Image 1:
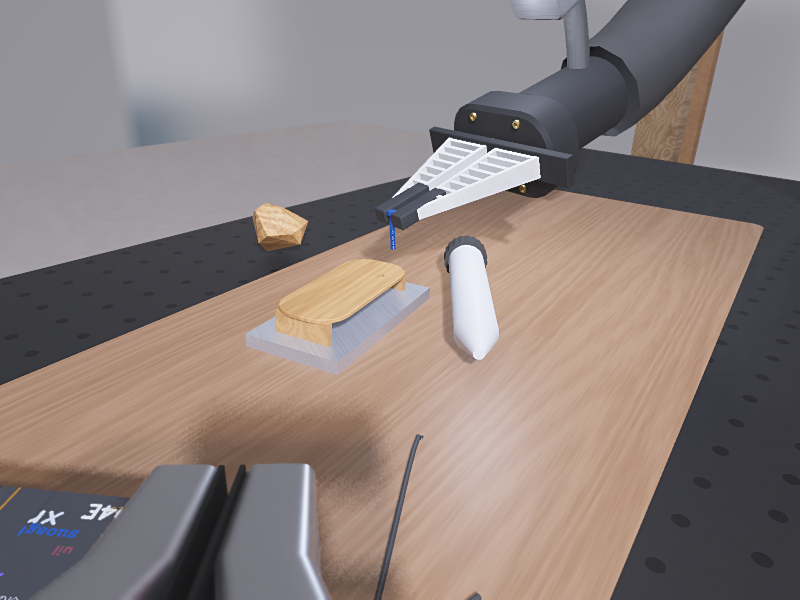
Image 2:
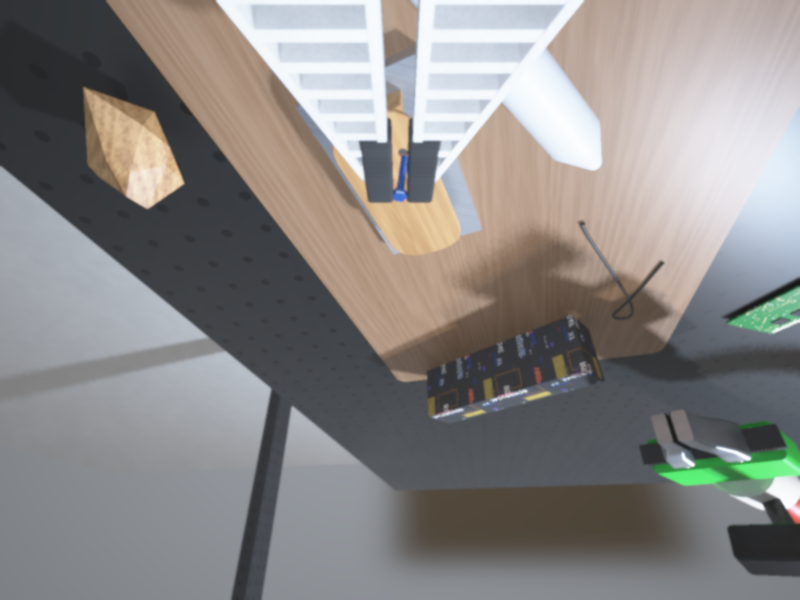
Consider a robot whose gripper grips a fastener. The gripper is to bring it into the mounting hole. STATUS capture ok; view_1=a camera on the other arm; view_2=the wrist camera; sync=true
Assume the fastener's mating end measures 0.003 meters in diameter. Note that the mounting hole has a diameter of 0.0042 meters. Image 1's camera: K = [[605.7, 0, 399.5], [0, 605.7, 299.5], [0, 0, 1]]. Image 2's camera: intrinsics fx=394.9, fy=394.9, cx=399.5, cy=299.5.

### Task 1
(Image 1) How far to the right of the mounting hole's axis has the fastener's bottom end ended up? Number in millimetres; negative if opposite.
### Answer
7
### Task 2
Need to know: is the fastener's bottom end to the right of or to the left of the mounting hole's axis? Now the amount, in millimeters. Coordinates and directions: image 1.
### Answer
7 mm right
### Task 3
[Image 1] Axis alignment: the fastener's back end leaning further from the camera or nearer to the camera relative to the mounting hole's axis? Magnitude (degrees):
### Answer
4 degrees further
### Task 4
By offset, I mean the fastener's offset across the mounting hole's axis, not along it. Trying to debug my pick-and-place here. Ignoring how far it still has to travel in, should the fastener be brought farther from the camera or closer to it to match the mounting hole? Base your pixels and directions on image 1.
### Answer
Closer
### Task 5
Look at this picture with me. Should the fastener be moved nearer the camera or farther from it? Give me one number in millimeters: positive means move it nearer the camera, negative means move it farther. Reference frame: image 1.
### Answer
+5 mm
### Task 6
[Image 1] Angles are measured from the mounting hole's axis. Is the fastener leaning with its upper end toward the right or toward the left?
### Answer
Its upper end is leaning toward the left.
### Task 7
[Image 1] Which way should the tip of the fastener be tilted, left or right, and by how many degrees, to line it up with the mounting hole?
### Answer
Left, 4 degrees
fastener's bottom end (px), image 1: [393, 249]
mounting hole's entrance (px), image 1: [380, 275]
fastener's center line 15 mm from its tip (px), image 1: [392, 222]
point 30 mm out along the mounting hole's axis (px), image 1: [381, 224]
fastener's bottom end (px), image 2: [404, 157]
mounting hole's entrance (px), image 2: [402, 152]
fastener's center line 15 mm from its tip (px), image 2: [401, 184]
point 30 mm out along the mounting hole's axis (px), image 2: [403, 202]
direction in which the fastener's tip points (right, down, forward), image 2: [0.09, -0.83, 0.55]
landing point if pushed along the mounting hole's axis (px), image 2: [404, 135]
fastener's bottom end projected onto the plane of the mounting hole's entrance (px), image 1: [392, 273]
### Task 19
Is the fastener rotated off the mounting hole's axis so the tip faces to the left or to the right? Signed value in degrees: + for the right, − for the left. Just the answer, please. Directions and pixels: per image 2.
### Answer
5
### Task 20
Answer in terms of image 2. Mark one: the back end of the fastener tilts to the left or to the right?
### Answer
left
